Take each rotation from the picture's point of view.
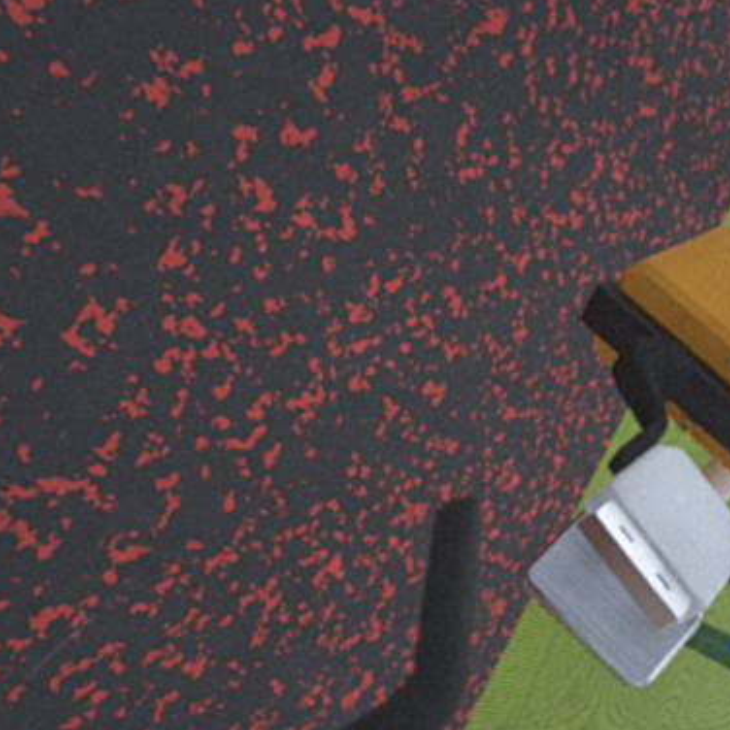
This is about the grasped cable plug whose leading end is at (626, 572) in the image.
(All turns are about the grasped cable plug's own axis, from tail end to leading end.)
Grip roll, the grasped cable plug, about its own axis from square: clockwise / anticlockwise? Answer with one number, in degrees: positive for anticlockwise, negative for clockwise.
-12
